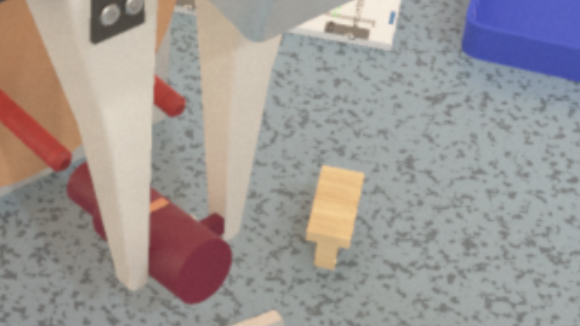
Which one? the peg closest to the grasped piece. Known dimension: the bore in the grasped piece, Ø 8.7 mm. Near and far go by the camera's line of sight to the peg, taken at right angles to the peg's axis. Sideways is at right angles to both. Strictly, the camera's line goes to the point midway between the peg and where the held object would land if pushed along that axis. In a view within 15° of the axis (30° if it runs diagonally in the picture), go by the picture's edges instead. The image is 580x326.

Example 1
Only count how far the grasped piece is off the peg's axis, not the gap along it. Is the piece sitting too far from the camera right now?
Yes
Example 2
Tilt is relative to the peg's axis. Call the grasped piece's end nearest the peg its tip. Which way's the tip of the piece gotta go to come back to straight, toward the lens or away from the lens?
Toward
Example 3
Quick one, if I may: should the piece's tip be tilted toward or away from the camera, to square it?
Toward
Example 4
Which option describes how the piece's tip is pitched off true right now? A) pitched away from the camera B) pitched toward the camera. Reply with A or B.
A
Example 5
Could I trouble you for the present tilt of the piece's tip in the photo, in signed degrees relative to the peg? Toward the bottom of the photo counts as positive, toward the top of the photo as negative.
+3.7°
